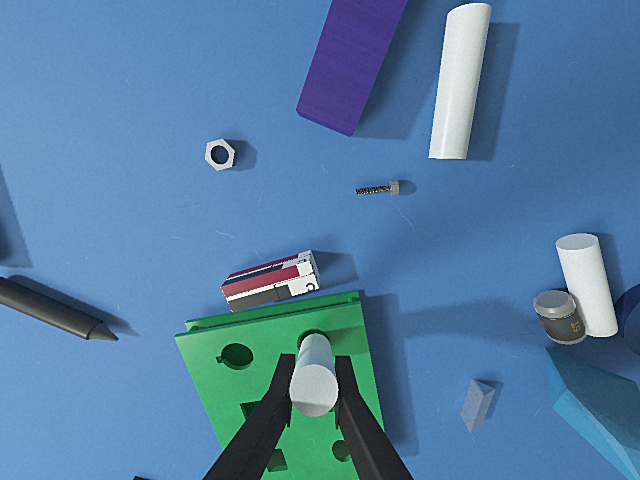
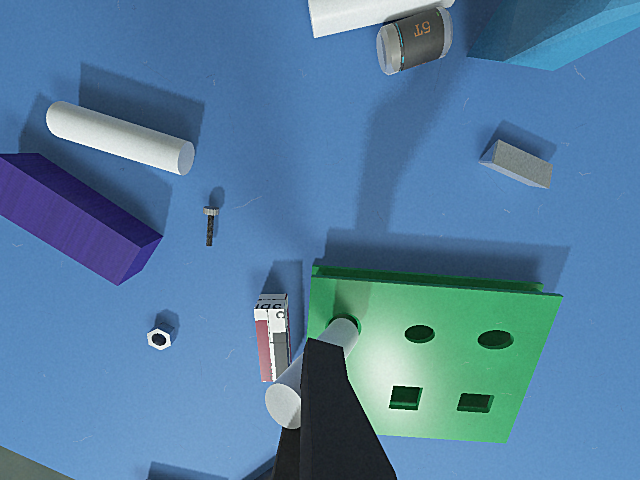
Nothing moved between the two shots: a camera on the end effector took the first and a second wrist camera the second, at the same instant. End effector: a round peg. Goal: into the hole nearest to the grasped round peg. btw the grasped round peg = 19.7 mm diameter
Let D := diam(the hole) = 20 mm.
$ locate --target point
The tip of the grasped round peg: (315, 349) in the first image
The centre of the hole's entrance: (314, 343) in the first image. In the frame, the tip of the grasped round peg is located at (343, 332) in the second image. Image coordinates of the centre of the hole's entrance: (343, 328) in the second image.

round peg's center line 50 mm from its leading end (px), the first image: (314, 374)
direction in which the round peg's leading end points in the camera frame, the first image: [0.00, 0.15, 0.99]
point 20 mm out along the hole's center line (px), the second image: (345, 349)
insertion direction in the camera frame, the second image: [0.01, -0.30, 0.95]
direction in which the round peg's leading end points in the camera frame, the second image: [0.43, -0.14, 0.89]
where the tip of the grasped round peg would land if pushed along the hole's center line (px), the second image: (343, 327)
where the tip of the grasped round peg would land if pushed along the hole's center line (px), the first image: (315, 343)
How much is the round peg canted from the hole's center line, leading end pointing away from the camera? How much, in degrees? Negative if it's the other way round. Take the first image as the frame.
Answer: 26.4
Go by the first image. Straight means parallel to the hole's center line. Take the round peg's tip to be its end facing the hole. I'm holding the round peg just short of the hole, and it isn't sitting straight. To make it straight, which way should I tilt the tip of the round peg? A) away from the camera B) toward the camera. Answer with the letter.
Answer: B
